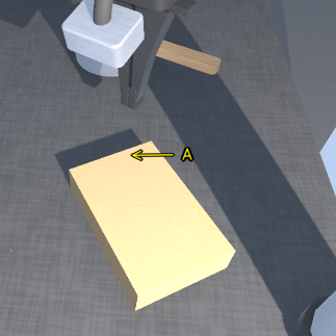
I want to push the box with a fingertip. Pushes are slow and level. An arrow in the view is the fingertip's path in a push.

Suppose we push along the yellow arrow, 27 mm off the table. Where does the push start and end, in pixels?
From (173, 154) to (132, 155)

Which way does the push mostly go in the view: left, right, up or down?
left

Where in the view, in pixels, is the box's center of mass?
(144, 216)

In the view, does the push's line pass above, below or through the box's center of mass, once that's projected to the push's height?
Above it

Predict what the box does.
It slides, and turns counterclockwise by about 20° (seen from above).
